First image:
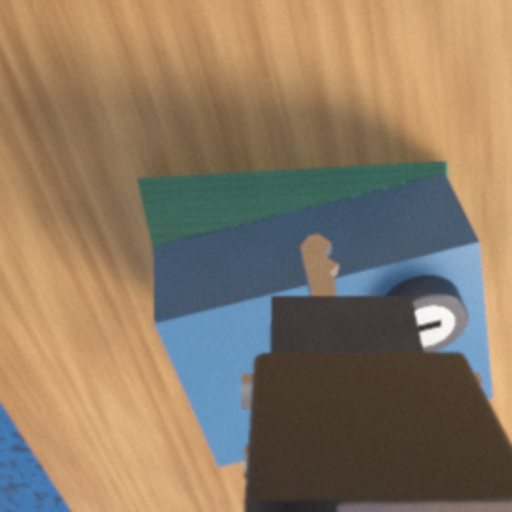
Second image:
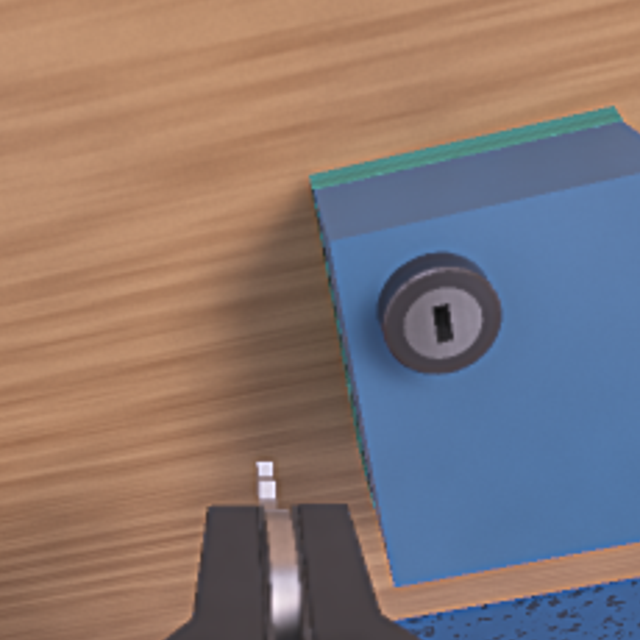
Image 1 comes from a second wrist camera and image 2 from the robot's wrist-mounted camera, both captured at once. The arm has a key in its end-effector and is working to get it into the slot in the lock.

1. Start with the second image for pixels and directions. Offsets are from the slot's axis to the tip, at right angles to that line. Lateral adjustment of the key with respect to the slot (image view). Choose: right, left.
Right
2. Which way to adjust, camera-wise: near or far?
Near.
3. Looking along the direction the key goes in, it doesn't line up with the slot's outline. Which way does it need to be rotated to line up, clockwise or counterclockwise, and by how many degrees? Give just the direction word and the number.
counterclockwise 12.2
